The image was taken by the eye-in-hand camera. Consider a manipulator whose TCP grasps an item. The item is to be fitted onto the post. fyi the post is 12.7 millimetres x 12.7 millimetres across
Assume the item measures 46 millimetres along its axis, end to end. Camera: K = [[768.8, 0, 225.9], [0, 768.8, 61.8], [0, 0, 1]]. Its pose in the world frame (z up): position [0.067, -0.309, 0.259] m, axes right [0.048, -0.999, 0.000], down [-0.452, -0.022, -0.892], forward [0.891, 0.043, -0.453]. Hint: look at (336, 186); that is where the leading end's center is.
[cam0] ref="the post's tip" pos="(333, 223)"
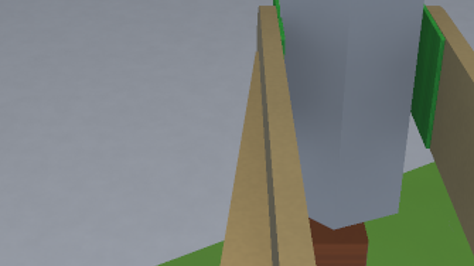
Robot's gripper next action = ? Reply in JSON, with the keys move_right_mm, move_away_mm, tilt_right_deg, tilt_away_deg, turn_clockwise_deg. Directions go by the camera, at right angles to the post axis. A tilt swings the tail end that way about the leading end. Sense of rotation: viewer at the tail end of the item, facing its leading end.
{"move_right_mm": -0.1, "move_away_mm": -1.5, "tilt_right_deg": 0, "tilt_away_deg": 1, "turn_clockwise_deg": 20}
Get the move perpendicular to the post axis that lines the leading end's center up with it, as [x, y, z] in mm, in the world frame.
[-1.5, 0.3, 0.0]
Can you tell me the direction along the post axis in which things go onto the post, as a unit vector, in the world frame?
[0.00, 0.00, -1.00]
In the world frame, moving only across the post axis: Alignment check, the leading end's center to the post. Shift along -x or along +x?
-x
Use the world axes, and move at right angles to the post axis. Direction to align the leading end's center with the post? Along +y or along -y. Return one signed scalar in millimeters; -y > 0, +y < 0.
-0.3
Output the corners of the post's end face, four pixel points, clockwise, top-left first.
(299, 204), (359, 204), (369, 244), (304, 244)
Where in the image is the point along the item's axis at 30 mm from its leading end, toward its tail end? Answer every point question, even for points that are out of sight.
(346, 53)
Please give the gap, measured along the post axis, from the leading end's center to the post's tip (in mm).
8.1 mm
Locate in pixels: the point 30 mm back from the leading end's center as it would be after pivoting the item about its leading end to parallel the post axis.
(347, 52)
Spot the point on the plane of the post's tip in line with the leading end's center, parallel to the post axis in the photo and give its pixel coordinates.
(334, 219)
